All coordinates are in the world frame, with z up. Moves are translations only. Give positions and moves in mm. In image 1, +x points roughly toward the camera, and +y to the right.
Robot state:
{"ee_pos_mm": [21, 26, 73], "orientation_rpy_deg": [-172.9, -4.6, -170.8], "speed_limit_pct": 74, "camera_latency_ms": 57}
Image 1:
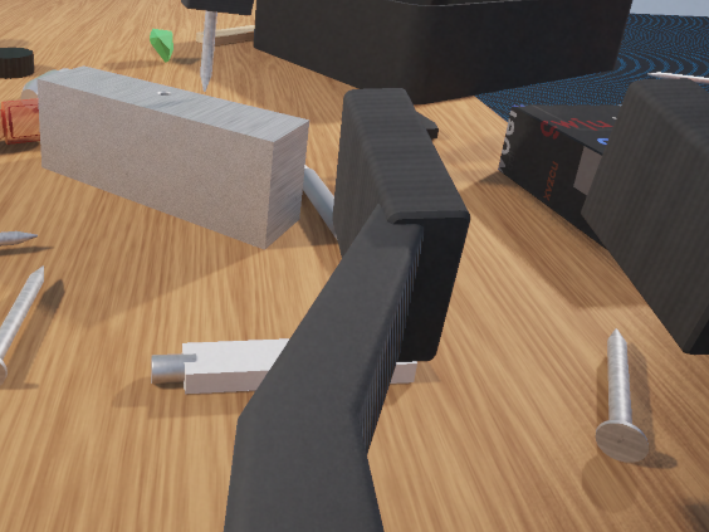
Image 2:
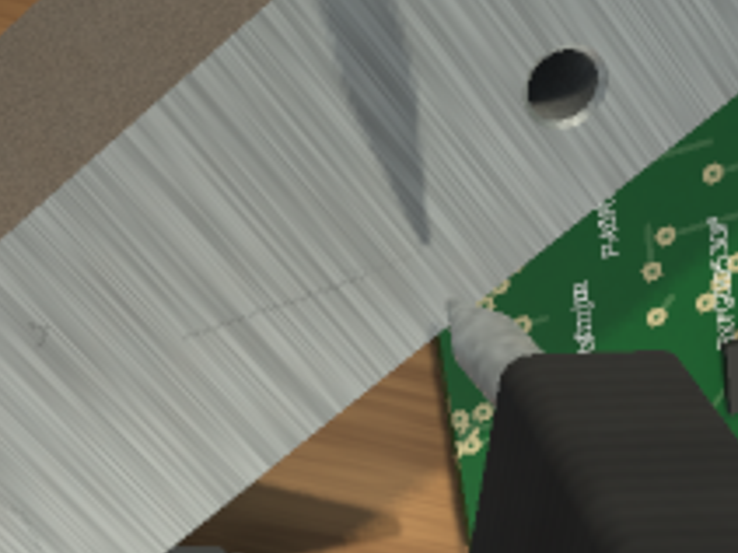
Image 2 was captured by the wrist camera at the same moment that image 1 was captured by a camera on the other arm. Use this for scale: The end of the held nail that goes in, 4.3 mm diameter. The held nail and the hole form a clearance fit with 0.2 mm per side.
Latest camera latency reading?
57 ms
